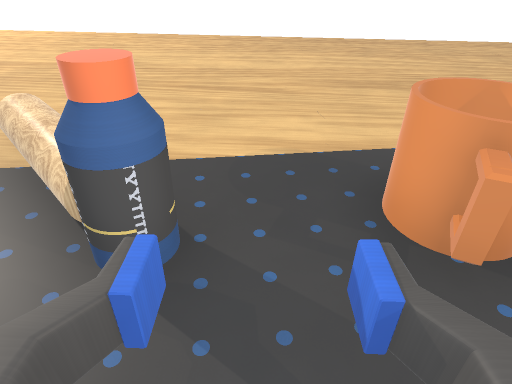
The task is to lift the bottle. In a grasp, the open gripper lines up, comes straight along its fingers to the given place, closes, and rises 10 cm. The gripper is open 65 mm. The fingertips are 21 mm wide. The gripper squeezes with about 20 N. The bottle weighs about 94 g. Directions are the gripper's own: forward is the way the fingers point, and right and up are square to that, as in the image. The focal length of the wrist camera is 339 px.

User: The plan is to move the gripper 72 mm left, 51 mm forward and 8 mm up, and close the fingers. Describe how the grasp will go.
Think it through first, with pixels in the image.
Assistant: Open fingertips: (31, 166) and (173, 169)
Their height above the table: 51 mm
Way in: clear.
The fingers overlap it by 17 mm from their tips.
Width at the pads: 43 mm
Once gripped, the pads press on it about 20° from head-on.
Weight: about 94 g
Center of mass: (122, 177)
The pads can hold that.
Answer: It's held firmly, and lifts cleanly.

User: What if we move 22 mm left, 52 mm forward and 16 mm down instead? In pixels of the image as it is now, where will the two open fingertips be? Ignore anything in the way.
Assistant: (147, 209) and (278, 212)

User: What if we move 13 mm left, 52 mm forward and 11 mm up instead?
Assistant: (159, 161) and (302, 164)

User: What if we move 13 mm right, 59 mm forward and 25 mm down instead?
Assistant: (221, 217) and (343, 220)
